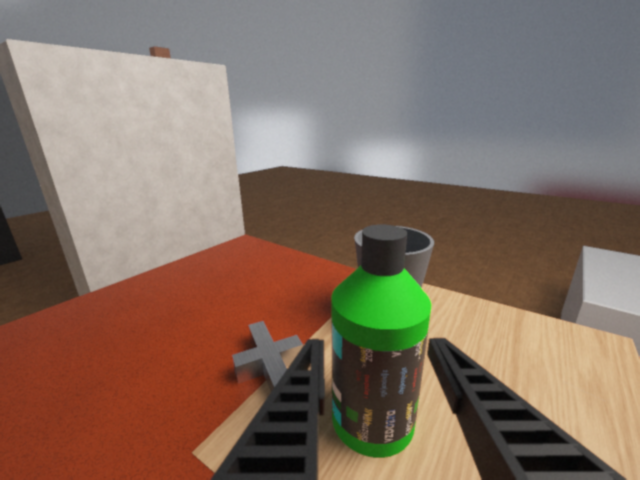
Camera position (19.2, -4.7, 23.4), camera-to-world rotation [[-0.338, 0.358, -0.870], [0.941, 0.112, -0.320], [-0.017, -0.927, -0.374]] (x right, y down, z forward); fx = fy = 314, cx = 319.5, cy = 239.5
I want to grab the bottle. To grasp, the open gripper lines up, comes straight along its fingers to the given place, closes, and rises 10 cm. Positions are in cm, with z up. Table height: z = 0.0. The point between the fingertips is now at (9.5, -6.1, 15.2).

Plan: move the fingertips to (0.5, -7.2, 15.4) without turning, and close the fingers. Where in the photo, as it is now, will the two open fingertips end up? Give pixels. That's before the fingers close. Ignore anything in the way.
(352, 247) and (413, 247)

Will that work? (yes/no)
yes

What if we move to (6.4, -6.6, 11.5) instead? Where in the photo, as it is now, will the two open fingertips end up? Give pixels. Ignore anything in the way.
(335, 362) and (411, 361)

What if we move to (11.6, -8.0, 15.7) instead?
(249, 363) and (366, 362)

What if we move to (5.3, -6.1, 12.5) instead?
(351, 334) and (425, 333)

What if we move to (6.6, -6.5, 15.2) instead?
(336, 304) and (420, 303)
